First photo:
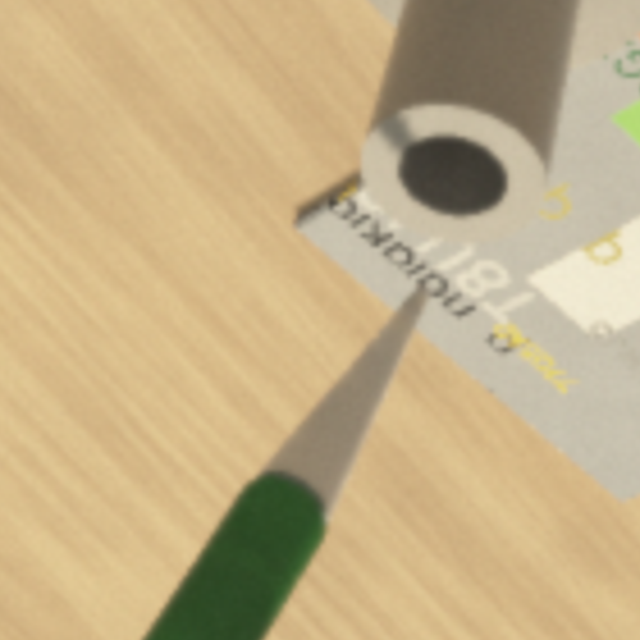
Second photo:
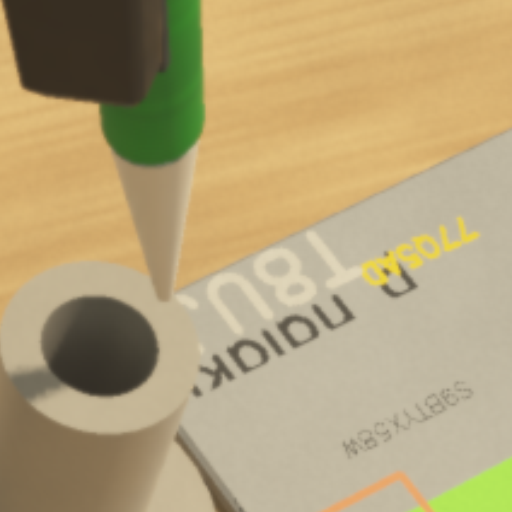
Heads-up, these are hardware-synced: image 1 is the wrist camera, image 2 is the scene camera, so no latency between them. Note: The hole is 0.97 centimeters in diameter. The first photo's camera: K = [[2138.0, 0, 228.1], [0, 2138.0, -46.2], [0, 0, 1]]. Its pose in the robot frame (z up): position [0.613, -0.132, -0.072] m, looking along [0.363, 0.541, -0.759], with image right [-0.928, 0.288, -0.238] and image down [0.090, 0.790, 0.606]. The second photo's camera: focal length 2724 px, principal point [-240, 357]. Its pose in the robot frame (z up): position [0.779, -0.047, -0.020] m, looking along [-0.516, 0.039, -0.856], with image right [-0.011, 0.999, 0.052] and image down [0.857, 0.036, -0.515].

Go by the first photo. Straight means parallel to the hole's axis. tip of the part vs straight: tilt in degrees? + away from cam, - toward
+8°
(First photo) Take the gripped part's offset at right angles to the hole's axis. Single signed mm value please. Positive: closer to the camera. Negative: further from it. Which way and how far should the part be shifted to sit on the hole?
3.7
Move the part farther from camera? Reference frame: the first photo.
No
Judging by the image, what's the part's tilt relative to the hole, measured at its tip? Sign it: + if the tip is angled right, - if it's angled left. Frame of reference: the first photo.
12°
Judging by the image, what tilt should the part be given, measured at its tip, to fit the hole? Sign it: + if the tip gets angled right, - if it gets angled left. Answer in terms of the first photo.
-12°
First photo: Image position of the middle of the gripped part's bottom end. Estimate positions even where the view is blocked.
[423, 291]
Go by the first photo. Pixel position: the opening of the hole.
[452, 176]
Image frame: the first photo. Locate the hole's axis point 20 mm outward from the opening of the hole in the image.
[412, 347]
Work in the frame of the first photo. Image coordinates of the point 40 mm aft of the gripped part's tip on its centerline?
[221, 612]
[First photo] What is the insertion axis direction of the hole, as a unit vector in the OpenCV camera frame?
[0.24, -0.61, 0.76]
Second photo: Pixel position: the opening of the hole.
[99, 345]
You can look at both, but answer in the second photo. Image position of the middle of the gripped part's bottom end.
[164, 294]
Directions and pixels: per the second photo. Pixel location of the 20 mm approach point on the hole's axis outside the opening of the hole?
[142, 206]
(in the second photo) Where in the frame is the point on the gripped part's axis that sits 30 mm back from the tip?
[152, 114]
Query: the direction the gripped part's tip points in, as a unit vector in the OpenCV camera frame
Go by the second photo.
[0.16, 0.38, 0.91]
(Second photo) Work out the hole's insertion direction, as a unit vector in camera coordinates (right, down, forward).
[-0.05, 0.51, 0.86]
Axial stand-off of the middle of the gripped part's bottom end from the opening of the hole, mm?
10.5 mm
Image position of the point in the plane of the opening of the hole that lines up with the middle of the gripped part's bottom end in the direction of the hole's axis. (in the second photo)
[141, 364]
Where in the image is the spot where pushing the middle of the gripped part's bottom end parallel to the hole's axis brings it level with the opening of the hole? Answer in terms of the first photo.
[443, 204]
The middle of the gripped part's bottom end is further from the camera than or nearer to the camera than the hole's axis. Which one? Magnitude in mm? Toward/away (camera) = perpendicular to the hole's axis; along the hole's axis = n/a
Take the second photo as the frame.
nearer, 0.5 mm
